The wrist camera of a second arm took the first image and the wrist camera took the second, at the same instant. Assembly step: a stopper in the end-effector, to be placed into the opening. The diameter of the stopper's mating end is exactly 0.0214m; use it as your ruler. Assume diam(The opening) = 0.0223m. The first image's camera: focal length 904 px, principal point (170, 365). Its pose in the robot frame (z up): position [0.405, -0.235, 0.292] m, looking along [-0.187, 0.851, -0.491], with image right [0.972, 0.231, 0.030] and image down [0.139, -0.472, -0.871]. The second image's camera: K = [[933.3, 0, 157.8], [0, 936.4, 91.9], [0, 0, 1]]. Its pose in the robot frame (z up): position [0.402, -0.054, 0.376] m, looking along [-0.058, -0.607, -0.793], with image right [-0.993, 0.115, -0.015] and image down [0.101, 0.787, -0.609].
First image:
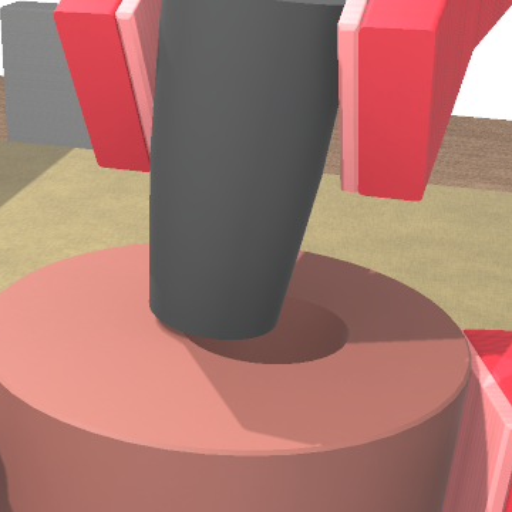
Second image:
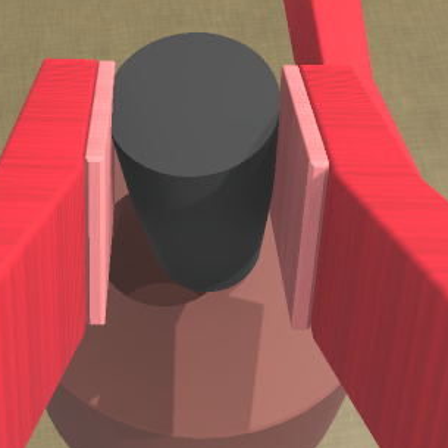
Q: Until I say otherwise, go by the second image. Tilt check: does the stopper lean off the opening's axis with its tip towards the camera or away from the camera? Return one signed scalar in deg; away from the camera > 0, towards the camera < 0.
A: 0

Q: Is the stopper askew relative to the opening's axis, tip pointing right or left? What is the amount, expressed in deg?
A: 5 degrees right
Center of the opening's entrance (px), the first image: (264, 325)
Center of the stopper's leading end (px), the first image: (213, 309)
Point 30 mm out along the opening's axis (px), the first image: (283, 93)
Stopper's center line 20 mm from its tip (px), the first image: (235, 164)
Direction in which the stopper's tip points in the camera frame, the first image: [-0.11, 0.87, 0.48]
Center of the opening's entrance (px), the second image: (164, 243)
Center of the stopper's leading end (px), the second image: (207, 242)
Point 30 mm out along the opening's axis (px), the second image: (164, 145)
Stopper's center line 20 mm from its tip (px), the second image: (201, 180)
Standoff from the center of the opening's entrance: 1 mm
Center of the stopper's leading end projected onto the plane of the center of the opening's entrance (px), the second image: (207, 244)
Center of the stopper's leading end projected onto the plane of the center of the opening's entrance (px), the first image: (213, 315)

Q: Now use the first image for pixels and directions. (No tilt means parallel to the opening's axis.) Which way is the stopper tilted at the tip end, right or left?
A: Left

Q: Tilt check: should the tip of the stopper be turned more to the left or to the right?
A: right

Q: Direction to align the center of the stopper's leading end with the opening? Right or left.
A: Right

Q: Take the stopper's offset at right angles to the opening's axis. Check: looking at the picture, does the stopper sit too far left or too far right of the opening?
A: Too far left
